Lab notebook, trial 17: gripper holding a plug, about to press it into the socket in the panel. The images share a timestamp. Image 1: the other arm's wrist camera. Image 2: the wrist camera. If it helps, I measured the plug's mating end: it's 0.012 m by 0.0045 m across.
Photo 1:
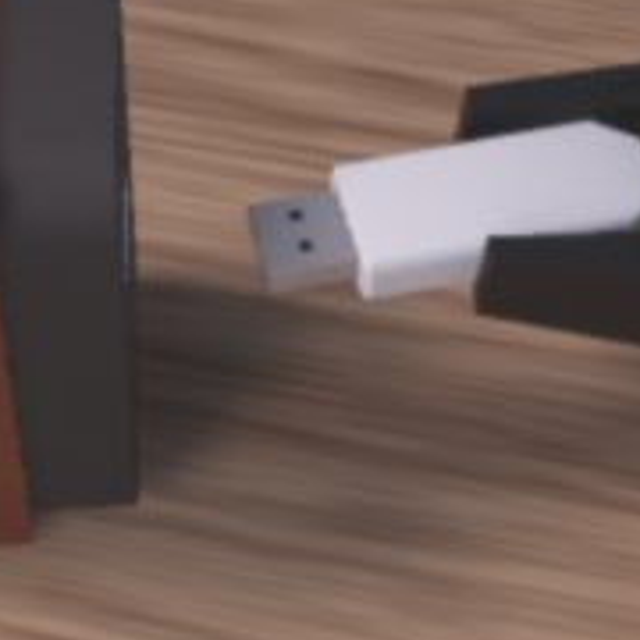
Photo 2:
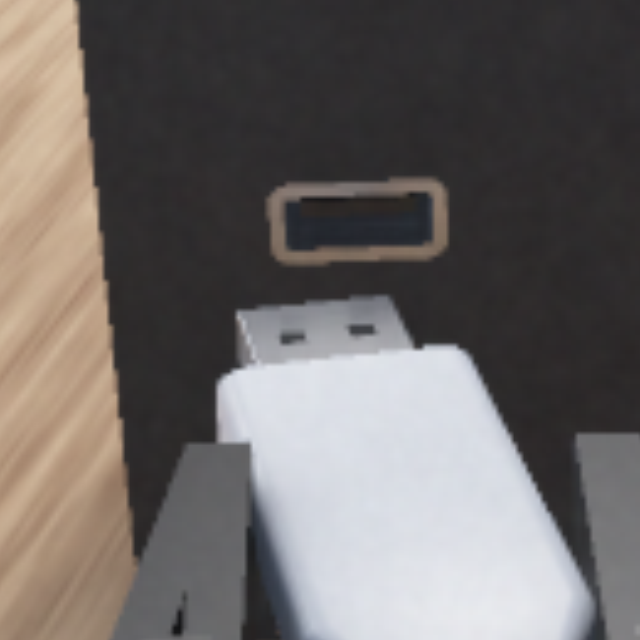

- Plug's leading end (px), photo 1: x=257, y=249
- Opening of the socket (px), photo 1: x=126, y=226
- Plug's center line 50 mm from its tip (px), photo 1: x=627, y=182
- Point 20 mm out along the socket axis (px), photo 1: x=280, y=223
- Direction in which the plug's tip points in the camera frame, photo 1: [-0.98, 0.18, -0.13]
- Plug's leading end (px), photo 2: x=314, y=327
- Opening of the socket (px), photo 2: x=358, y=221
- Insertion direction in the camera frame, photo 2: [-0.01, -0.49, 0.87]
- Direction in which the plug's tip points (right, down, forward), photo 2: [-0.20, -0.47, 0.86]
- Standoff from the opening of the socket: 17 mm
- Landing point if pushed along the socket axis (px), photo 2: x=316, y=233
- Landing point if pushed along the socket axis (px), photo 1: x=126, y=252

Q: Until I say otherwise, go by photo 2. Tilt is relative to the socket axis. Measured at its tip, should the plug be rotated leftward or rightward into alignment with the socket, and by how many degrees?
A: Rightward, 11°

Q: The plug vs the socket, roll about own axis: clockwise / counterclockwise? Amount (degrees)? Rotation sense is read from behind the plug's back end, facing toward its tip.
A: Clockwise, 2 degrees

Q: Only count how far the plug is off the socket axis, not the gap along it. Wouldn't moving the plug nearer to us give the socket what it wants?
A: Yes

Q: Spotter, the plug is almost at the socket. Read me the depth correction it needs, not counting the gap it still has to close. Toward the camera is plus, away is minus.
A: +1 mm

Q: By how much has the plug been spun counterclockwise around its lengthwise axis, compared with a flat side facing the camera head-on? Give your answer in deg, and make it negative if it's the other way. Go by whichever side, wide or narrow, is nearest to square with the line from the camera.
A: -18

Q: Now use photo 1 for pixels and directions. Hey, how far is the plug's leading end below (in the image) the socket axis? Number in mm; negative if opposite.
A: 3

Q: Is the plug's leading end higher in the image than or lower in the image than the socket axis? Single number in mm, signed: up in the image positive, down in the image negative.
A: -3

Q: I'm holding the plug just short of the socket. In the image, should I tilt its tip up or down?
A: Up
